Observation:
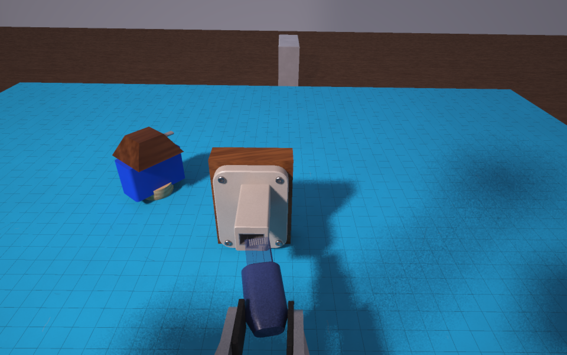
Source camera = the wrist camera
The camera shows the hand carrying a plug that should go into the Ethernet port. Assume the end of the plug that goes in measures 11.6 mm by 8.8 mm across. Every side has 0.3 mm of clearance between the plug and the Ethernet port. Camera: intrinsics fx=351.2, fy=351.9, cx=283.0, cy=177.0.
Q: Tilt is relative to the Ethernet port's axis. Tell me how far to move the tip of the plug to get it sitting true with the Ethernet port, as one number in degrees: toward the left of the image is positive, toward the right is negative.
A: -10°
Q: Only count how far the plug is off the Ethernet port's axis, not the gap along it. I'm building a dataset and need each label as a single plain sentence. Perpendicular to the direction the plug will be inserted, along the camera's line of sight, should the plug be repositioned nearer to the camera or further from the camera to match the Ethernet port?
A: It should be repositioned further from the camera.
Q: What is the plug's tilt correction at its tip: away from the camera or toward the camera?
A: The tip needs 10° away from the camera.
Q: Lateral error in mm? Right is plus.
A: 3 mm
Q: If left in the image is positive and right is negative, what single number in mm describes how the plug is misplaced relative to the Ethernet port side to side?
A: -3 mm
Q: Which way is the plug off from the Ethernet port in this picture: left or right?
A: right
